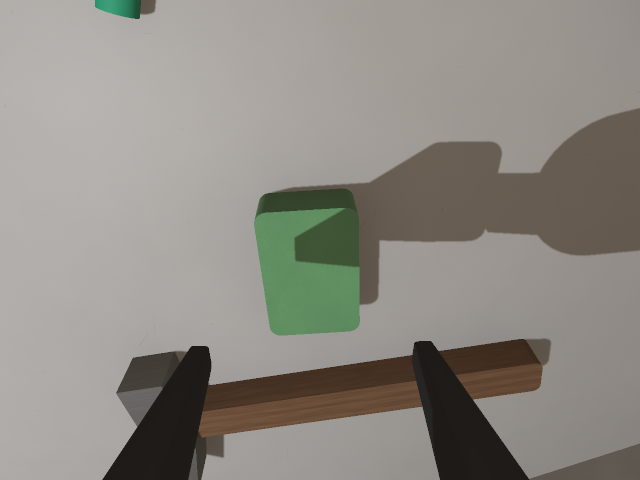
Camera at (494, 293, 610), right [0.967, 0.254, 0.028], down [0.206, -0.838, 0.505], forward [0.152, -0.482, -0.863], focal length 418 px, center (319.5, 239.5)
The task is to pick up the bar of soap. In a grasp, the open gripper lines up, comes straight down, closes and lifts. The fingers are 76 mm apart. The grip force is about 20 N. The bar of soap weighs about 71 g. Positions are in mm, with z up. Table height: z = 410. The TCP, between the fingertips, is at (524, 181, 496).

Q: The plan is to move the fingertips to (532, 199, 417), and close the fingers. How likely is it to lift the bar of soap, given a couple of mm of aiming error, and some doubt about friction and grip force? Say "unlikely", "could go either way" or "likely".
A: could go either way

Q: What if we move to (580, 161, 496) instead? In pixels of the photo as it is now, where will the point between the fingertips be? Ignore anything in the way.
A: (430, 408)

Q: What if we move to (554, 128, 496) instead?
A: (348, 447)

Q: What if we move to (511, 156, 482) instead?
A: (268, 364)

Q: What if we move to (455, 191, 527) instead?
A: (77, 367)
